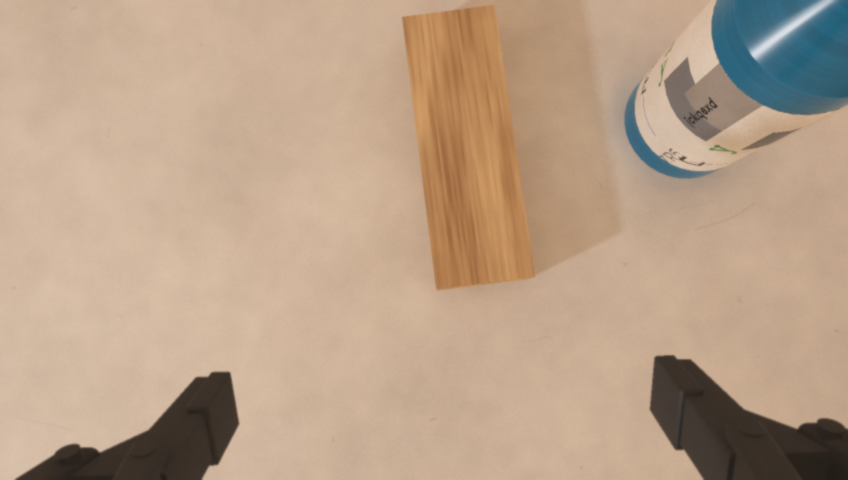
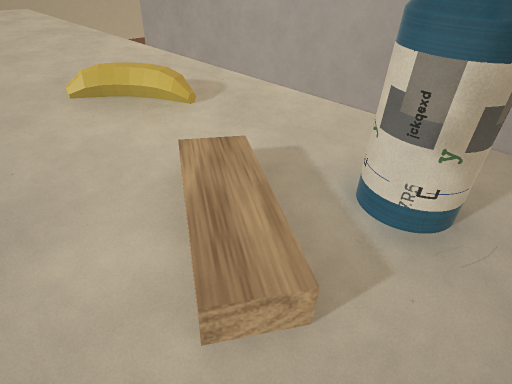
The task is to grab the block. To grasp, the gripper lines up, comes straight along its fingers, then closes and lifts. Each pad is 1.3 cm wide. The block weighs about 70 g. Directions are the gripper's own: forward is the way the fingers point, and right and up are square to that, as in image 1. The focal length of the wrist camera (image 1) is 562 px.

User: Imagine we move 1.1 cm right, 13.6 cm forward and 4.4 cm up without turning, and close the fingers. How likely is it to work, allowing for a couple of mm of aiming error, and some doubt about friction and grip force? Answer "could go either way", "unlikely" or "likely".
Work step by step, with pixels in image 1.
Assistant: Open fingertips: (342, 143) and (571, 133)
Their height above the table: 1.6 cm
Way in: clear.
The fingers overlap it by 1.0 cm from their tips.
Width at the pads: 4.3 cm
Once gripped, the pads press on it head-on.
Weight: about 70 g
Center of mass: (465, 149)
The pads can hold that.
Answer: likely

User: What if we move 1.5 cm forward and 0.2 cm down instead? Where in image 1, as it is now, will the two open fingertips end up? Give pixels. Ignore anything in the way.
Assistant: (254, 374) and (630, 360)

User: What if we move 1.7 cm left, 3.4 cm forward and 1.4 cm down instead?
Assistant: (224, 376) and (553, 364)

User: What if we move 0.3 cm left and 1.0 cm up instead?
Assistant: (217, 364) and (640, 348)

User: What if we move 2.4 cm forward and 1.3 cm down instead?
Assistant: (269, 391) and (619, 378)

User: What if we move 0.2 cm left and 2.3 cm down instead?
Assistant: (242, 473) and (638, 460)

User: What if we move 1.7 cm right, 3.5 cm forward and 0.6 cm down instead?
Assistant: (327, 348) and (661, 336)

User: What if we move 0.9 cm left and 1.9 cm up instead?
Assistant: (188, 332) and (620, 315)

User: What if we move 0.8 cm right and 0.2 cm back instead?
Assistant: (263, 401) and (685, 386)
